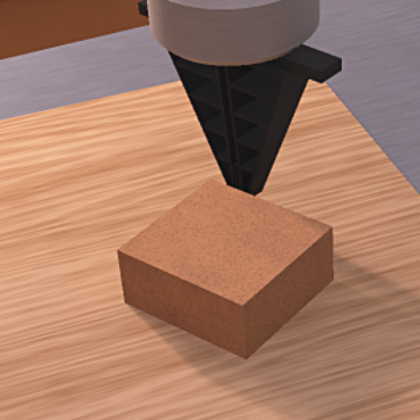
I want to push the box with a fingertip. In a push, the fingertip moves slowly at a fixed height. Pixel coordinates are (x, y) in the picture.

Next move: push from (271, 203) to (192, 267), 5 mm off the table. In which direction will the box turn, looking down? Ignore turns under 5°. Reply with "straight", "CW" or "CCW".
CCW
